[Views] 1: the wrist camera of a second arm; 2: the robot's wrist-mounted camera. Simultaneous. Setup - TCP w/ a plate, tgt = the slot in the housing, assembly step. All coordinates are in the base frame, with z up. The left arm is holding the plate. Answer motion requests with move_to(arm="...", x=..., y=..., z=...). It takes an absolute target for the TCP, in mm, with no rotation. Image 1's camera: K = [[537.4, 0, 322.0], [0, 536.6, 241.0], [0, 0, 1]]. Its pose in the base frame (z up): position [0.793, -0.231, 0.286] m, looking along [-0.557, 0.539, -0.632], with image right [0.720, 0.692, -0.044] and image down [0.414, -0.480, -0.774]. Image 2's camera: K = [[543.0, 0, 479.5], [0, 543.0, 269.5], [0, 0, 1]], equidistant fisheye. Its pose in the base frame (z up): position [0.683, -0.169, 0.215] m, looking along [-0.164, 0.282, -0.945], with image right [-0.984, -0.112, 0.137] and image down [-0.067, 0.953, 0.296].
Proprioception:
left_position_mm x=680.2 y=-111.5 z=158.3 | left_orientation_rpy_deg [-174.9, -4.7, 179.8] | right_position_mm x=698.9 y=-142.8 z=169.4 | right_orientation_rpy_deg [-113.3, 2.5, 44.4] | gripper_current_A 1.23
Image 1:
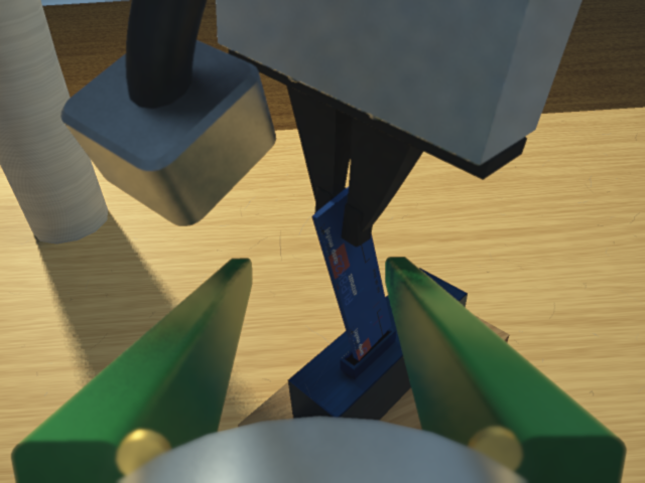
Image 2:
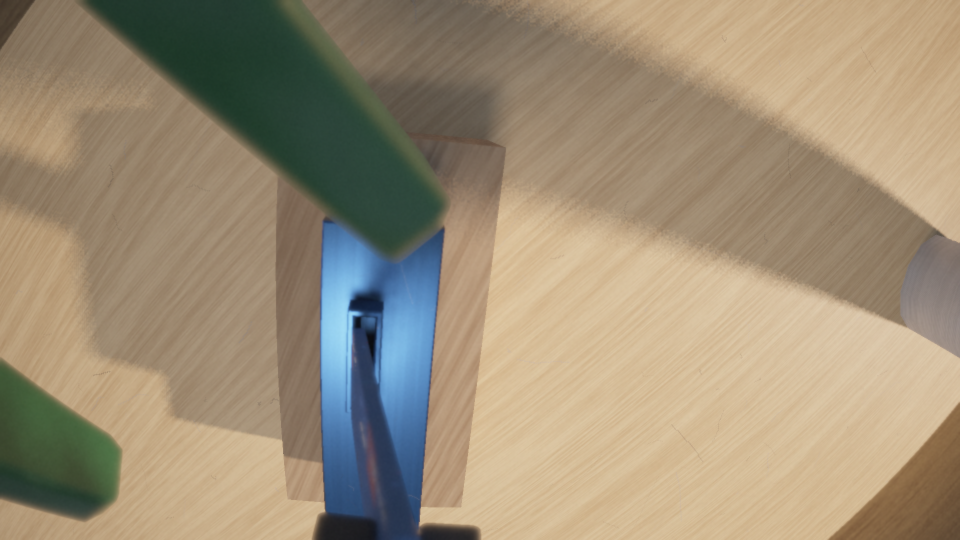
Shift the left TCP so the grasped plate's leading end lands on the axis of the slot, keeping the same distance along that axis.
move_to(arm="left", x=678.8, y=-113.0, z=158.3)
